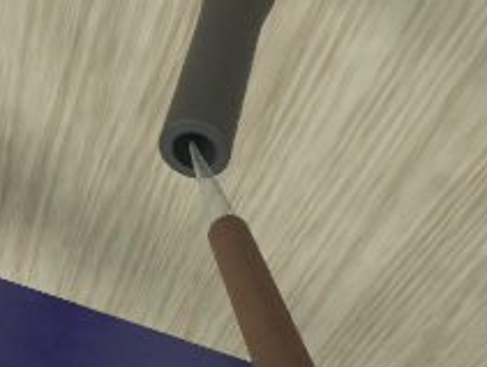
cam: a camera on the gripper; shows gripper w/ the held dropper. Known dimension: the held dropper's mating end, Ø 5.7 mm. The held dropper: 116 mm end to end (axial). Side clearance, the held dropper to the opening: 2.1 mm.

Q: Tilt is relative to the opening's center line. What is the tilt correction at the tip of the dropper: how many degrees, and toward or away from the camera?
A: 25° toward the camera
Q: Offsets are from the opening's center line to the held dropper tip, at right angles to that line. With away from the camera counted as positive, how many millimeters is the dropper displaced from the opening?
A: -2 mm
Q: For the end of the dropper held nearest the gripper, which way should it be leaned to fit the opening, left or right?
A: left
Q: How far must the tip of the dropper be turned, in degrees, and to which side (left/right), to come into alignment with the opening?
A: 11 degrees, right
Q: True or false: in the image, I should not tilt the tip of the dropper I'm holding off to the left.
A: True
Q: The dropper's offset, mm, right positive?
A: -1 mm
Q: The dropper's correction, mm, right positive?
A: 1 mm
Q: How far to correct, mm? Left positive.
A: -1 mm
